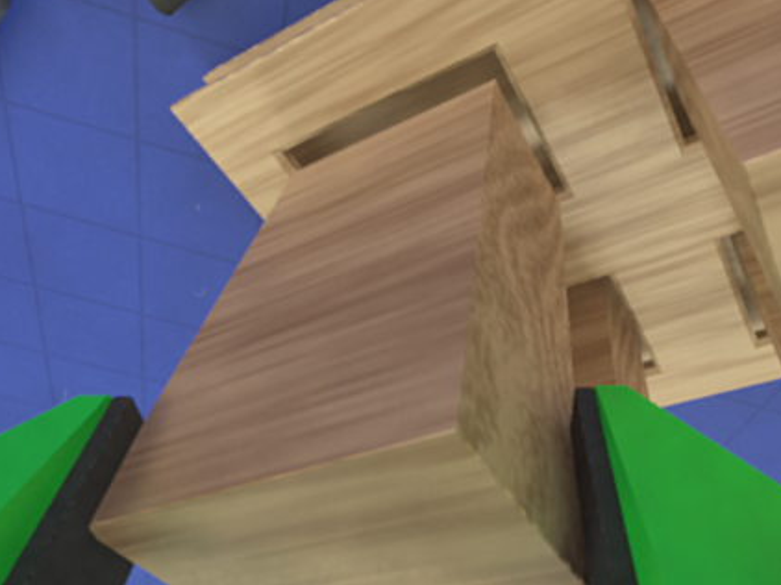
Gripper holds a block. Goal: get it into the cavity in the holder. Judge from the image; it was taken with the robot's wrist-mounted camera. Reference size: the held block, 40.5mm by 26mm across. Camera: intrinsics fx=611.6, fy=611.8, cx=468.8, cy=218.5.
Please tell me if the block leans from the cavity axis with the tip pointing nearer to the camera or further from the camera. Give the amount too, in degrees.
0 degrees

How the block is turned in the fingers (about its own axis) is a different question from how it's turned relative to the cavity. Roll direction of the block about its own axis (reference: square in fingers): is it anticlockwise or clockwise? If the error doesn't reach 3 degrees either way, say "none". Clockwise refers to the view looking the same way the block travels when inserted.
Anticlockwise

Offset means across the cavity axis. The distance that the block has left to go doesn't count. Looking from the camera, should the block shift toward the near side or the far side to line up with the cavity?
Far side

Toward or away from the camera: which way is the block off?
Toward the camera
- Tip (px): (426, 187)
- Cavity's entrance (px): (423, 174)
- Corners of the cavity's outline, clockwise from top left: (279, 155), (494, 51), (567, 194), (368, 269)
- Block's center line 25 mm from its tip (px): (403, 278)
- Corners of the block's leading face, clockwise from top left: (294, 172), (494, 78), (559, 202), (372, 273)
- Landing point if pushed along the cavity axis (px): (430, 171)
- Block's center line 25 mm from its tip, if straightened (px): (403, 278)
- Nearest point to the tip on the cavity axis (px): (418, 190)
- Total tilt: 0 degrees
